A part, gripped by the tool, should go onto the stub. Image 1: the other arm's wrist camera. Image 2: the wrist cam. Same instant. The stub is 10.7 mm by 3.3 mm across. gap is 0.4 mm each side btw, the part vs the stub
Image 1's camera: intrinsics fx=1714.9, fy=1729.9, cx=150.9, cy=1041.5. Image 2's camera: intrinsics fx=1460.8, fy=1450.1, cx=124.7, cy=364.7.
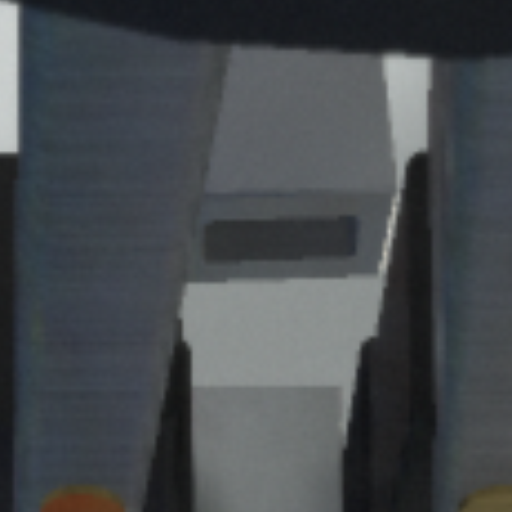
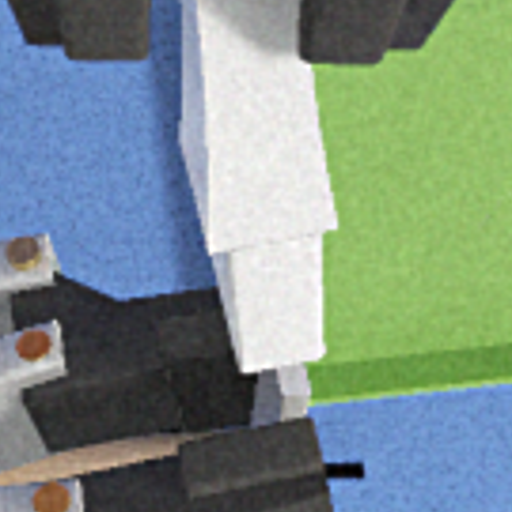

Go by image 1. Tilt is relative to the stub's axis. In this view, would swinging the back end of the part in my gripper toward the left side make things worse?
Yes
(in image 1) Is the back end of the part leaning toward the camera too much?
Yes
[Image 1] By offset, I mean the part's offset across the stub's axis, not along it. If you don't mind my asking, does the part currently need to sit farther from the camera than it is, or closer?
farther
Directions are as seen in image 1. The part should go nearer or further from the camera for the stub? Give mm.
Further, 3.6 mm.
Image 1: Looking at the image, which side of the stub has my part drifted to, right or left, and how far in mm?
Right, 1.3 mm
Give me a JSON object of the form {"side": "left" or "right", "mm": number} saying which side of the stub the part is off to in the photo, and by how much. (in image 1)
{"side": "right", "mm": 1.3}
